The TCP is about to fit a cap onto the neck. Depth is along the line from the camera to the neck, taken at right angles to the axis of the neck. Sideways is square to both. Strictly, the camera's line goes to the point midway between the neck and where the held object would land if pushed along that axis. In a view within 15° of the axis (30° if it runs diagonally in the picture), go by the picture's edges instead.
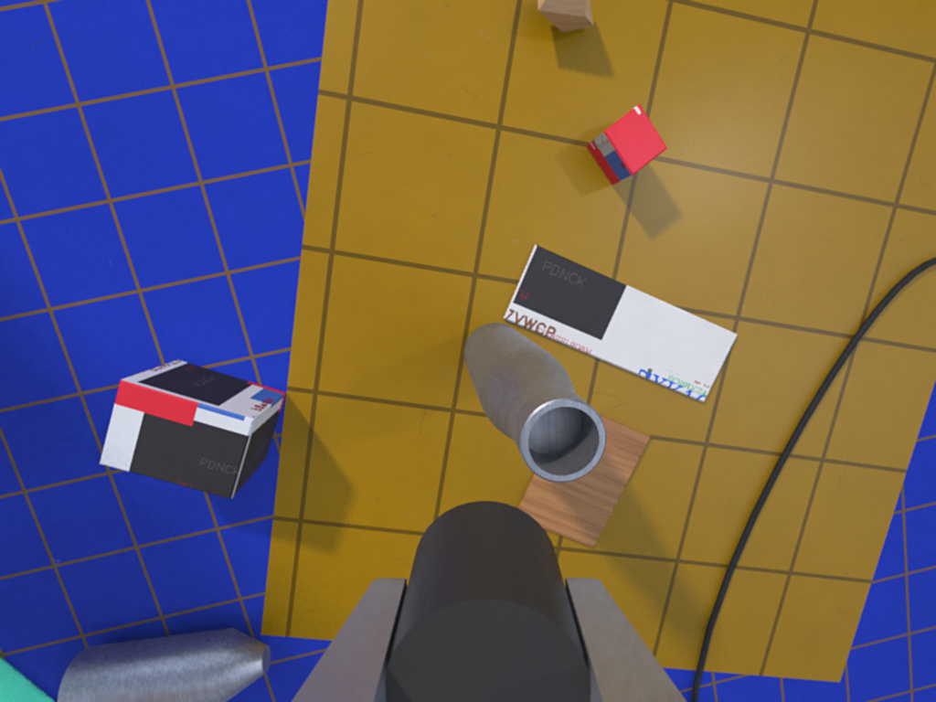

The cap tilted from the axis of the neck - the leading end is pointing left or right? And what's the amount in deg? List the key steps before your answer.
Leading end at (485, 567)
20 mm back along its center line: (486, 662)
If it were straight, that would be at (503, 665)
The difference has a component of 14.2 px left
At about 8.03 px/mm, that's 14.2 / 8.03 = 1.8 mm
Its tail end leans asin(1.8 / 20) = 5° that way, so its leading end points right
So: Right, 5°

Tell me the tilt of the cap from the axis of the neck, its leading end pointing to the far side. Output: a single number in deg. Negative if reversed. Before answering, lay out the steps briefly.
Leading end at (485, 567)
20 mm back along its center line: (486, 662)
If it were straight, that would be at (503, 665)
The difference has a component of 8.3 px to the near side
At about 6.98 px/mm, that's 8.3 / 6.98 = 1.2 mm
Its tail end leans asin(1.2 / 20) = 3° that way, so its leading end points to the far side
So: 3

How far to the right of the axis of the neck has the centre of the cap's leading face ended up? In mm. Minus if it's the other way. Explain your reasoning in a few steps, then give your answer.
Leading end at (485, 567), neck at (563, 441)
Gap along the axis ≈ 18.0 mm
Pushed straight on, it lands at (475, 513)
Its miss has a component of 109.7 px left
Scale that way ≈ 4.95 px/mm
Offset = 109.7 / 4.95 = 22.2 mm
So: -22.2

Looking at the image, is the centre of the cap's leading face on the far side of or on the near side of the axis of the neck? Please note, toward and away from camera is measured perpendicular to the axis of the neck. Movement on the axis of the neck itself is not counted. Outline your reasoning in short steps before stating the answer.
Leading end at (485, 567), neck at (563, 441)
Gap along the axis ≈ 18.0 mm
Pushed straight on, it lands at (475, 513)
Its miss has a component of 30.6 px to the far side
Scale that way ≈ 4.61 px/mm
Offset = 30.6 / 4.61 = 6.6 mm
So: Far side
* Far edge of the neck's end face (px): (579, 479)
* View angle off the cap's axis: 33°
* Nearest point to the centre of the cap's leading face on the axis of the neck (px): (594, 480)
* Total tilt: 6°
